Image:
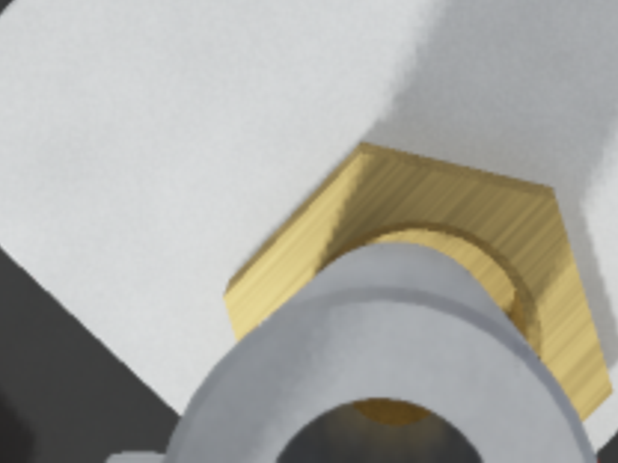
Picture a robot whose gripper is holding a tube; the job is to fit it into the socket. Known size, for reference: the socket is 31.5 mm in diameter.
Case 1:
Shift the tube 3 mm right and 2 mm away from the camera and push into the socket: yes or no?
No. Swing the tube's back end 19 deg away from the camera, pivoting on its tip. Then make that move, and push it straight in.

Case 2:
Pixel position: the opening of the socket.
(418, 344)

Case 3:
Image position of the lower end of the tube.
(395, 359)

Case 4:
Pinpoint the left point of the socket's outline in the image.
(308, 345)

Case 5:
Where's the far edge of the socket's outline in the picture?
(420, 453)

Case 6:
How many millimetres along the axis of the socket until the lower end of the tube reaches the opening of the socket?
9 mm

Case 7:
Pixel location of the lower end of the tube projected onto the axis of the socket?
(419, 372)

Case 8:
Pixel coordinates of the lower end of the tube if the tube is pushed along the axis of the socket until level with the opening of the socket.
(395, 332)
